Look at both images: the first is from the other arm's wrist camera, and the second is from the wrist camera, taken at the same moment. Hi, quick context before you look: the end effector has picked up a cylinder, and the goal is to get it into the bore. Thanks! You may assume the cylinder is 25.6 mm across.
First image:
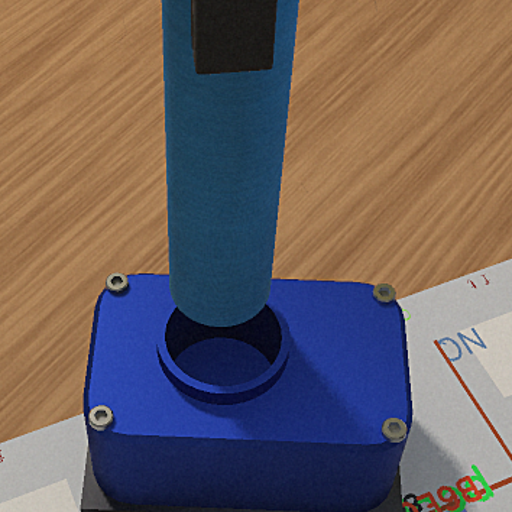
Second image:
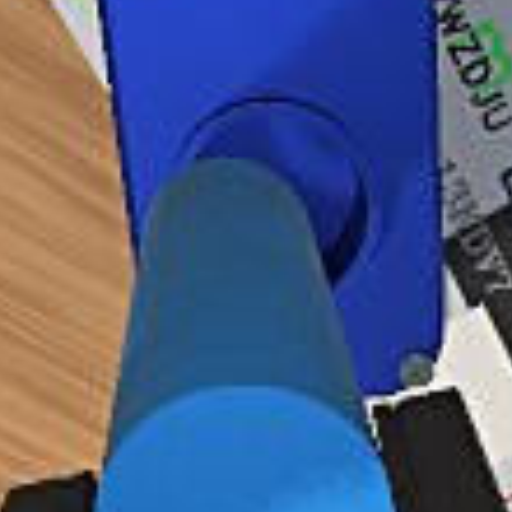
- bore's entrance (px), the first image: [223, 335]
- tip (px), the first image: [220, 284]
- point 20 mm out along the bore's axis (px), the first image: [225, 289]
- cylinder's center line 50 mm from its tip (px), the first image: [224, 151]
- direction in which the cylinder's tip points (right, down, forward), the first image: [-0.01, 0.62, 0.79]
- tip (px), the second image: [228, 243]
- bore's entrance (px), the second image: [274, 214]
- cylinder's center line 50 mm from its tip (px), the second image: [235, 342]
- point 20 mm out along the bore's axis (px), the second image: [278, 244]
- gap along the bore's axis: 12 mm
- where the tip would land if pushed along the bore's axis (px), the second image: [228, 226]
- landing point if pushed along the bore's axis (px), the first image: [219, 310]
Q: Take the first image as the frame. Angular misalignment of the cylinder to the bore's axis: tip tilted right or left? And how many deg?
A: 0°
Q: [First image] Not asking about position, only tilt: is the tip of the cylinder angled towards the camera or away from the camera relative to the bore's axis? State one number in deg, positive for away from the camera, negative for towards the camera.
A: 1
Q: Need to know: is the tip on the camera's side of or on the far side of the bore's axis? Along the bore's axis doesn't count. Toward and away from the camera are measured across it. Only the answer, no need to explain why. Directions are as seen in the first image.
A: far side
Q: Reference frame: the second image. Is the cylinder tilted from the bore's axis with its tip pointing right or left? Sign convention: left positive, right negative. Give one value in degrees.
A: 1
